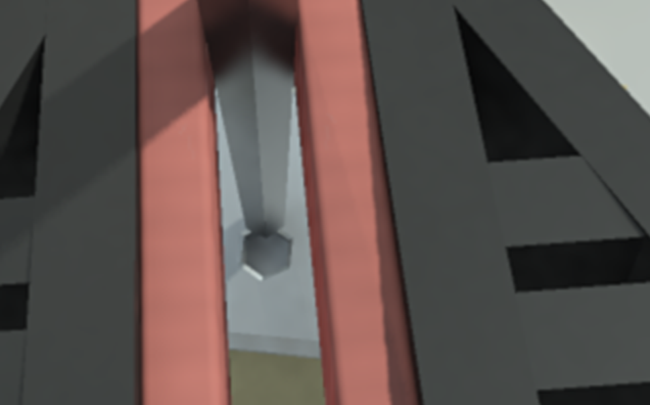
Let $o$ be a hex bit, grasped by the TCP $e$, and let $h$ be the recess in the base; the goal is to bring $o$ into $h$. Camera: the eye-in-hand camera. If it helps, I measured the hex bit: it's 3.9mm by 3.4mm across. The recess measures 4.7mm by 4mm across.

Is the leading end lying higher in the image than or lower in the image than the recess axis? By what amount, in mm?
2.8 mm higher
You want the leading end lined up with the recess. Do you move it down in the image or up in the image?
Down
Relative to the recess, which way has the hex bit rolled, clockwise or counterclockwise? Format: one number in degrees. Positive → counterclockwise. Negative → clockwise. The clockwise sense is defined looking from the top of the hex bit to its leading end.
10.0
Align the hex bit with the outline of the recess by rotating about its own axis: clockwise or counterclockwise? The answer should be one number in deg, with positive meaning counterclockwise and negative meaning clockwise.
-10.0
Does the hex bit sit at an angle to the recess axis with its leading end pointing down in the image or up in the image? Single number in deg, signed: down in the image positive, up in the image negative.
-0.2
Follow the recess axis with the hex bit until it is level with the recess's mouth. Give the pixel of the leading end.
(265, 219)
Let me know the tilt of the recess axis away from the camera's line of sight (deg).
7.2
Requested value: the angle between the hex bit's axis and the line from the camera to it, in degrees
7.0
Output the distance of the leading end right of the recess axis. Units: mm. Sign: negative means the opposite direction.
0.1
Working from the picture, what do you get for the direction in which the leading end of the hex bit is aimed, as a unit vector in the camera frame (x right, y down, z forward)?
[0.00, 0.12, 0.99]
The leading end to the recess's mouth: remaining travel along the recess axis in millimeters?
Can't tell exactly from nearly end-on: about 0 to 6 mm. A look from the side would settle it.
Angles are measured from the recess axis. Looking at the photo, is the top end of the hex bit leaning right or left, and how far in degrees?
Right, 3.9°
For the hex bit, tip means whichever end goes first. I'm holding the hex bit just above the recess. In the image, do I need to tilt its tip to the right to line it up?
Yes
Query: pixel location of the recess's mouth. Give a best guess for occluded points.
(264, 250)
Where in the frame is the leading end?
(264, 216)
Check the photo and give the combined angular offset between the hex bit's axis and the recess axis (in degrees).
3.9
